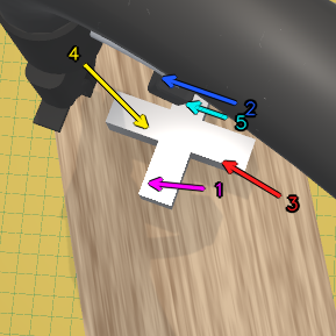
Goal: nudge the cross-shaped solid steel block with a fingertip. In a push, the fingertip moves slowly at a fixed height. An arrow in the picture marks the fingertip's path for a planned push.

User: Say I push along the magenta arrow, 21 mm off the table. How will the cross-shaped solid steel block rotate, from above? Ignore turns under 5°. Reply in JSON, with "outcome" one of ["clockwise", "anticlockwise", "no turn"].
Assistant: {"outcome": "clockwise"}

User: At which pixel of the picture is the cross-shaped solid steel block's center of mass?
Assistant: [180, 134]

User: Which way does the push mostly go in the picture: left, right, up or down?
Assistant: left

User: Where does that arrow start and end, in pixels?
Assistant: From [202, 188] to [151, 183]
